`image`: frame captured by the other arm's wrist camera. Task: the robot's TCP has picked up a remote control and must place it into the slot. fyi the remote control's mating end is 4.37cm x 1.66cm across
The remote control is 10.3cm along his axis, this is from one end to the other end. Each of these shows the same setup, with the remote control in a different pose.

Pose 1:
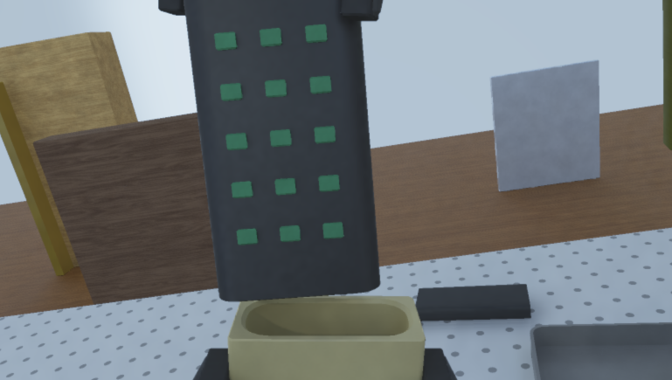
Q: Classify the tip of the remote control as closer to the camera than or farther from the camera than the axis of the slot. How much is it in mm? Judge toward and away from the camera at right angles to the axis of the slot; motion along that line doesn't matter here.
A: Closer, 1 mm
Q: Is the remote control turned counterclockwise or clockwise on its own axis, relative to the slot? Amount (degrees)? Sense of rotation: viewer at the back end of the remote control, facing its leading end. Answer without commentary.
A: Clockwise, 4 degrees
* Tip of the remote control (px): (300, 288)
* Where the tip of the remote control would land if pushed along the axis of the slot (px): (301, 317)

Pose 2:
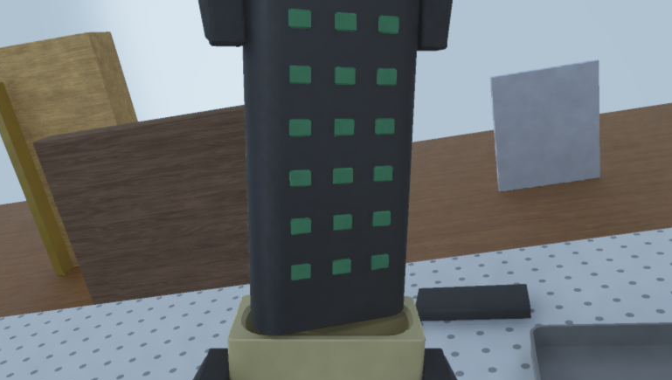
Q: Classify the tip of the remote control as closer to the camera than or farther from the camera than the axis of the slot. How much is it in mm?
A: 0 mm
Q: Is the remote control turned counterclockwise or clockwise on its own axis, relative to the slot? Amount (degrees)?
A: Counterclockwise, 20 degrees
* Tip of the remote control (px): (329, 312)
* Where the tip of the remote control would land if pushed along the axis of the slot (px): (329, 315)

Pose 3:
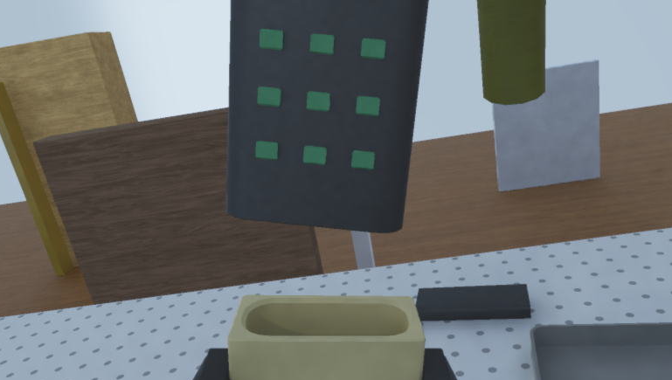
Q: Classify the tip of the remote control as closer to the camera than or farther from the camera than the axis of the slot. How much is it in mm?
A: Closer, 7 mm
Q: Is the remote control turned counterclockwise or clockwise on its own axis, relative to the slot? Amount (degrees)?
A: Clockwise, 6 degrees
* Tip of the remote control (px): (315, 216)
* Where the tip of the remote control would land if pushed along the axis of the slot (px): (314, 328)

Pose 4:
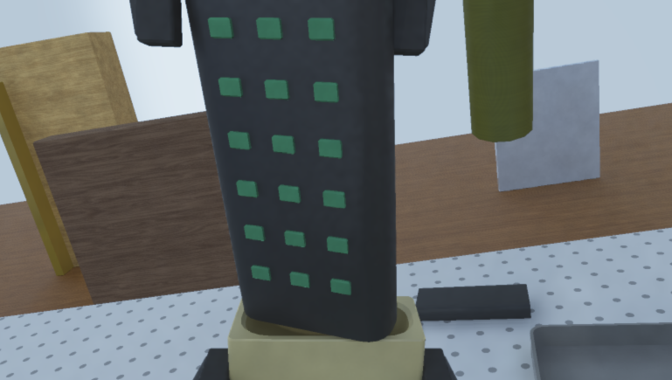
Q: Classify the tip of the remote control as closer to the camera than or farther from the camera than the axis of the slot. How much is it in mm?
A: Closer, 1 mm
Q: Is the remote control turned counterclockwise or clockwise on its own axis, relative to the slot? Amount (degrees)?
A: Clockwise, 22 degrees
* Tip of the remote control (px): (319, 311)
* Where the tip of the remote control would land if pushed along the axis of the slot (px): (319, 317)

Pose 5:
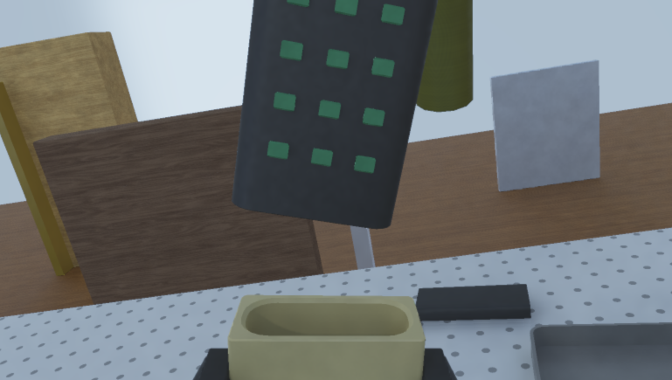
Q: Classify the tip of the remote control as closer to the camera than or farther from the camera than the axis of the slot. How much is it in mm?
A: Farther, 6 mm
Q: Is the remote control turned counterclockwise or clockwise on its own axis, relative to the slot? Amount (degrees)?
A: 0 degrees
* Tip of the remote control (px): (312, 210)
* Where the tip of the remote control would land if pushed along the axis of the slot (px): (312, 304)
